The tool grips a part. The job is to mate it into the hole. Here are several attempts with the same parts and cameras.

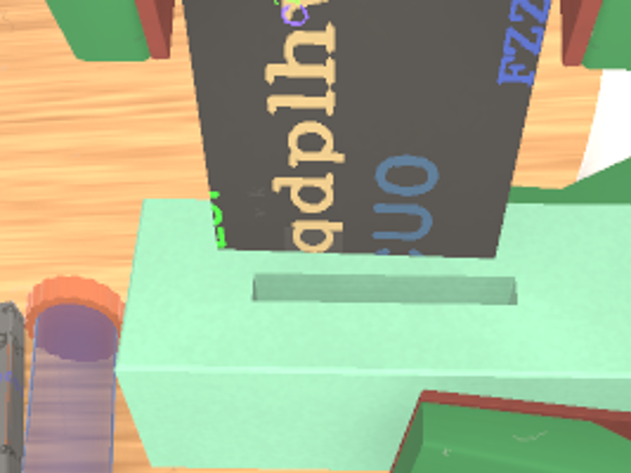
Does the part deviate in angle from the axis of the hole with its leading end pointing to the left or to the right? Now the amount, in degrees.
0°
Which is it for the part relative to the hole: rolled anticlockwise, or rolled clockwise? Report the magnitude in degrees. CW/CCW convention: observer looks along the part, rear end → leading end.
clockwise, 1°
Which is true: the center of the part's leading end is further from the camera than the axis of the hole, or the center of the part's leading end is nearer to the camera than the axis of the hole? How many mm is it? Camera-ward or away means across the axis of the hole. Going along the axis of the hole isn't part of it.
nearer, 2.4 mm
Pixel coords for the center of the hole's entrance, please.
[384, 288]
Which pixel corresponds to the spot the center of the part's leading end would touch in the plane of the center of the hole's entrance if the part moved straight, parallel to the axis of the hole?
[354, 307]

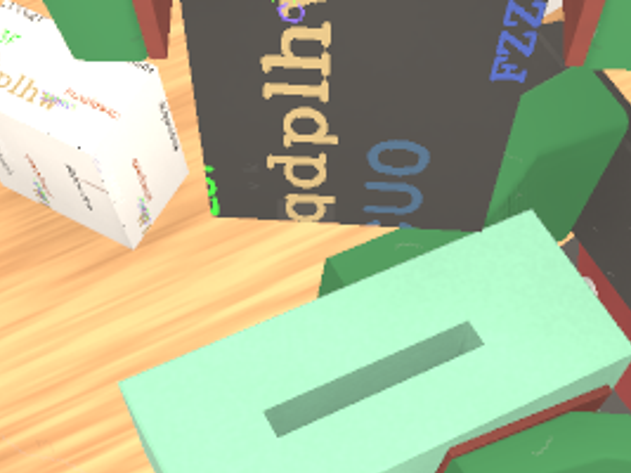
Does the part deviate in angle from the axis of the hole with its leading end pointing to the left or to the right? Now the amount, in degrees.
0°
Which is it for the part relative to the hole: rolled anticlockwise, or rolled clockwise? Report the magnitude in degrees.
clockwise, 30°
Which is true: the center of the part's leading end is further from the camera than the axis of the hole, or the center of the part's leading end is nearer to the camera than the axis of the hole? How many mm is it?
further, 4.8 mm
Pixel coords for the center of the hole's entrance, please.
[376, 377]
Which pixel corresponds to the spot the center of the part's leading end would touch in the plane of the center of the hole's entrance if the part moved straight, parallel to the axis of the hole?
[339, 335]

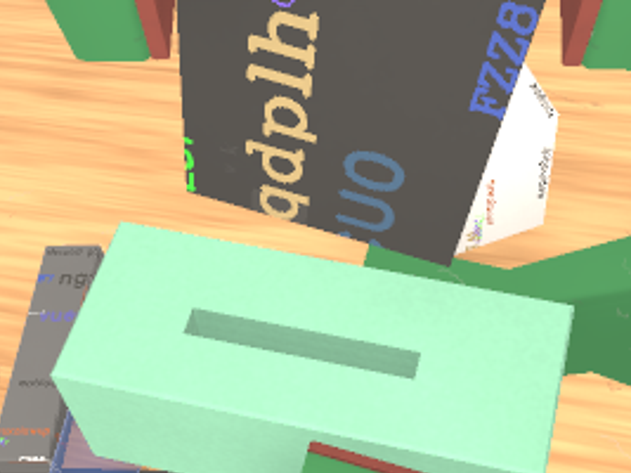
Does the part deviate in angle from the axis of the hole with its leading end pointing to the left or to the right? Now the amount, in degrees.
left, 8°
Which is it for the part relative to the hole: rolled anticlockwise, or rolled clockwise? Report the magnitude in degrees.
0°
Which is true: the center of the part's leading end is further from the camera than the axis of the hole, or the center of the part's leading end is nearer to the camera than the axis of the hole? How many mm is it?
further, 0.1 mm
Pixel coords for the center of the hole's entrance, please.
[301, 342]
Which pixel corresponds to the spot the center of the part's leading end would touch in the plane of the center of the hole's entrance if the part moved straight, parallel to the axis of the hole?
[325, 341]

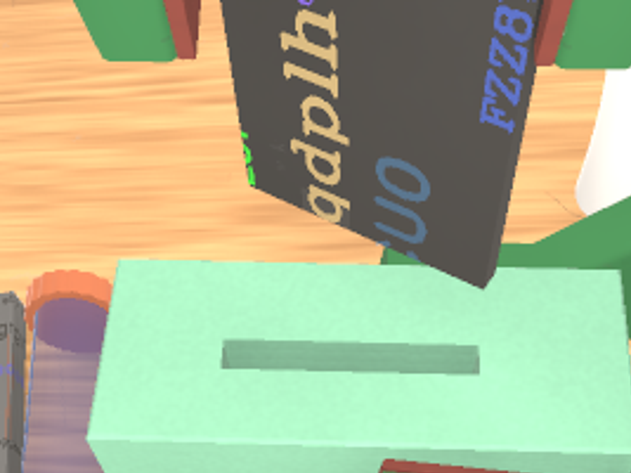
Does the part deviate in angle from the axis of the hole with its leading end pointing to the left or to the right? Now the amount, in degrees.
right, 1°
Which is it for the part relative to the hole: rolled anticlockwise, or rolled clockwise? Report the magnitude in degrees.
clockwise, 30°
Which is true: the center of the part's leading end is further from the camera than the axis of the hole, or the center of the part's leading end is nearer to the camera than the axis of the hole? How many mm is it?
further, 5.1 mm
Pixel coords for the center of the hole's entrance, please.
[350, 356]
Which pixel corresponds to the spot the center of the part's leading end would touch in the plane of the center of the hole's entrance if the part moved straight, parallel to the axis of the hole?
[365, 315]

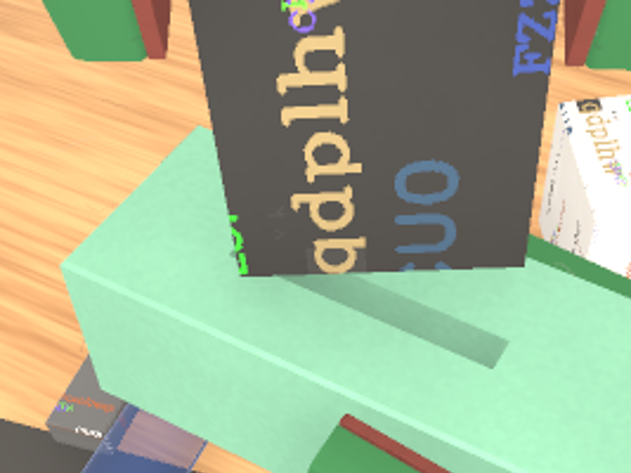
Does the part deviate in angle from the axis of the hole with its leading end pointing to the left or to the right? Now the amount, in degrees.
right, 7°
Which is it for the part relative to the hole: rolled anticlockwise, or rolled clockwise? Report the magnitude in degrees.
anticlockwise, 27°
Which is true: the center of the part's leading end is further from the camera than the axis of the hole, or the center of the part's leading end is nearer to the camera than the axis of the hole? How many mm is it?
further, 2.1 mm
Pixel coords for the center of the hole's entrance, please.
[365, 297]
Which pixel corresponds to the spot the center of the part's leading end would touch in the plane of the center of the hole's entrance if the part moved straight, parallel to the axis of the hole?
[379, 280]
